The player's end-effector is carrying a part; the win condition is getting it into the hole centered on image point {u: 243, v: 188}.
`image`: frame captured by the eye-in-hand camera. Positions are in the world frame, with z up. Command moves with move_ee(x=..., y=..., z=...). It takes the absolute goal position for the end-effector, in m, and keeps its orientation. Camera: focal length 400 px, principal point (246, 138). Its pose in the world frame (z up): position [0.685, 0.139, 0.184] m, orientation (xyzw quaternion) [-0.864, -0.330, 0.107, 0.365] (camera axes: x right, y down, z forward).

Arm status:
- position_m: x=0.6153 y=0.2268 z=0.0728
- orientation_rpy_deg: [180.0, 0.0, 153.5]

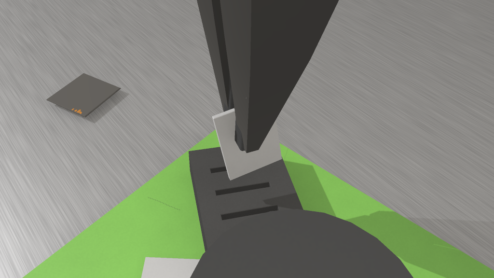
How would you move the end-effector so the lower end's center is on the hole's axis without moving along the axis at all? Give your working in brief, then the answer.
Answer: Now at x=0.6153 y=0.2268 z=0.0728
Move by x=-0.0026 y=-0.0041 z=0.0000
x: 0.6153 - 0.0026 = 0.6127
y: 0.2268 - 0.0041 = 0.2227
z: 0.0728 + 0.0000 = 0.0728
=> move_ee(x=0.6127, y=0.2227, z=0.0728)
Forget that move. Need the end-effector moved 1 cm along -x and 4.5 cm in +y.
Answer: move_ee(x=0.6053, y=0.2718, z=0.0728)
